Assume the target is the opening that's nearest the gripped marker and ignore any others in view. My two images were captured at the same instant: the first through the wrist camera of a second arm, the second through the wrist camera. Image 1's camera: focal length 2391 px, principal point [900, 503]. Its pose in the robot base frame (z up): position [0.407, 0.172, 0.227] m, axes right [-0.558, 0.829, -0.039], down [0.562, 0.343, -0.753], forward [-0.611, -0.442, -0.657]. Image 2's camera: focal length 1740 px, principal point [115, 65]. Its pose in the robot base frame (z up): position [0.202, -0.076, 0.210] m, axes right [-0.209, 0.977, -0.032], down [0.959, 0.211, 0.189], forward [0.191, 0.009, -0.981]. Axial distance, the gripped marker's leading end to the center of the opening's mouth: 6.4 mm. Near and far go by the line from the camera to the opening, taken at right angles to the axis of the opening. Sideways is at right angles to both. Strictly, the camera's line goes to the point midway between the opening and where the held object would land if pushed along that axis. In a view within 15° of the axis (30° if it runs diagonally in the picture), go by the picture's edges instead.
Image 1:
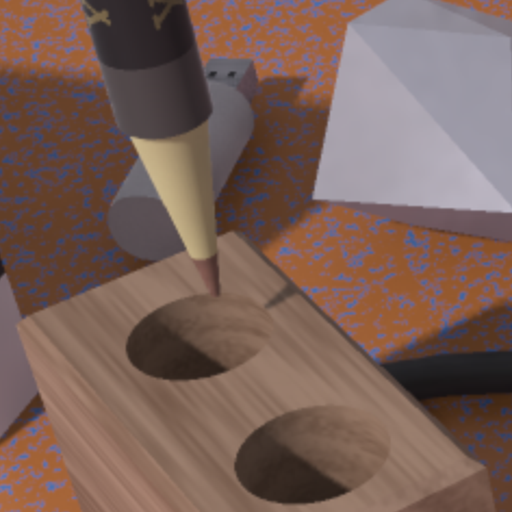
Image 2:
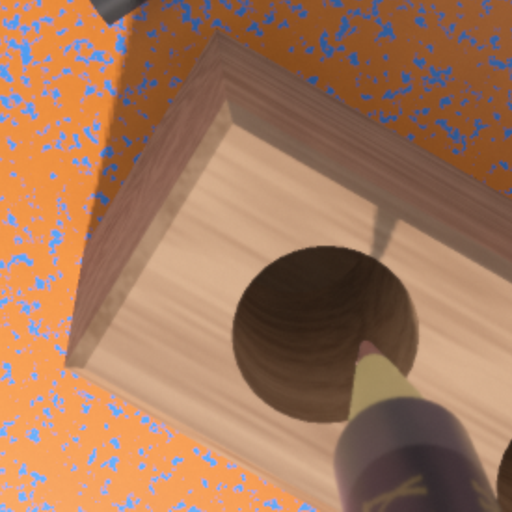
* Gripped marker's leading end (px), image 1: [215, 294]
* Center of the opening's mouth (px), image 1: [199, 335]
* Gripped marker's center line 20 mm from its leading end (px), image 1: [178, 162]
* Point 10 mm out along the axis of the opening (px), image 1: [181, 272]
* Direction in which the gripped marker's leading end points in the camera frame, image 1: [0.04, 0.75, 0.66]
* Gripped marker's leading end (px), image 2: [365, 346]
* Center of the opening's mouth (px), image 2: [325, 335]
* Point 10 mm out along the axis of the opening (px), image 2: [334, 371]
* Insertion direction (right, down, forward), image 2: [0.03, -0.19, 0.98]
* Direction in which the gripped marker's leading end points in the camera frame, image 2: [0.03, -0.19, 0.98]
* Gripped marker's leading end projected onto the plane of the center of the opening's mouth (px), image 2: [358, 323]
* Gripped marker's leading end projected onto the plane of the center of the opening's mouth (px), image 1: [227, 335]
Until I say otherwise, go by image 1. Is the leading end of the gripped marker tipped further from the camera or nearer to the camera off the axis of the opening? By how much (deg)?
Further, 0.4 degrees
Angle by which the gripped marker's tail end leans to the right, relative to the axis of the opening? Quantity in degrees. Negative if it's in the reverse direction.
0.0
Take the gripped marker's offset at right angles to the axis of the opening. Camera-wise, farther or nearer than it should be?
Nearer
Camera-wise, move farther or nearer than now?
Farther
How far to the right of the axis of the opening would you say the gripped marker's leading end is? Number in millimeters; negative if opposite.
3.3
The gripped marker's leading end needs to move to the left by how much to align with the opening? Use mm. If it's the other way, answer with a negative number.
3.3
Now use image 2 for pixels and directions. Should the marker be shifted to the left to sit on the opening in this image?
Yes
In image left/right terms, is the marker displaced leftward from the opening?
No
